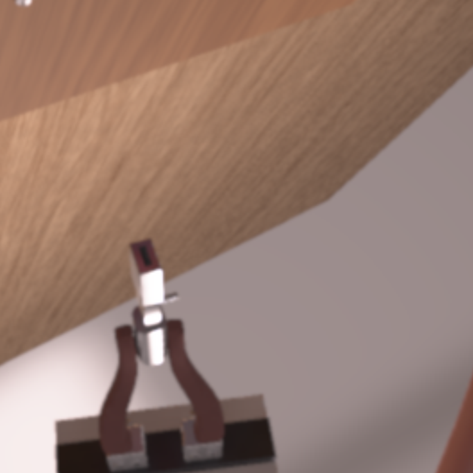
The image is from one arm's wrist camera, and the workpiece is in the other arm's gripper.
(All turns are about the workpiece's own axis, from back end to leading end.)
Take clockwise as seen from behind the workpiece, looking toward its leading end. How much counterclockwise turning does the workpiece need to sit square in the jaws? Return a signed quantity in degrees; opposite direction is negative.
+10.4
